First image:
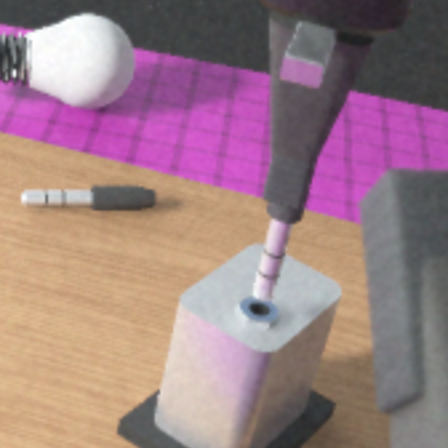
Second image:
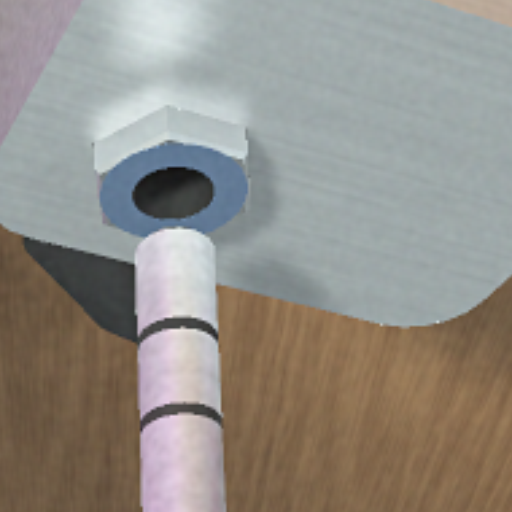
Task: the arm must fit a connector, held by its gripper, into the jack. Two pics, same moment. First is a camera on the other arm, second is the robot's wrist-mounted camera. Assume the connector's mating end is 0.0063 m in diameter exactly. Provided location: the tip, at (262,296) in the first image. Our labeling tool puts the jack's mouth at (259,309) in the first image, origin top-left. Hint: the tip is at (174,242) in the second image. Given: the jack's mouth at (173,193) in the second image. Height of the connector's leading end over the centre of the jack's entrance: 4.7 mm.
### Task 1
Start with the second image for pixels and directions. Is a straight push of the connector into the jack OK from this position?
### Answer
Yes. It's lined up and straight, so push it straight in.
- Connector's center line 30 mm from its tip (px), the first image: (284,213)
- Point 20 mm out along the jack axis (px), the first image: (273,255)
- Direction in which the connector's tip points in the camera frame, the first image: [-0.07, 0.82, 0.57]
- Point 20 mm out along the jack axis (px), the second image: (180,409)
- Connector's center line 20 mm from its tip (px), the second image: (182,464)
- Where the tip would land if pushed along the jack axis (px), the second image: (172,193)
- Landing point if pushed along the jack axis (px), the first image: (259,309)
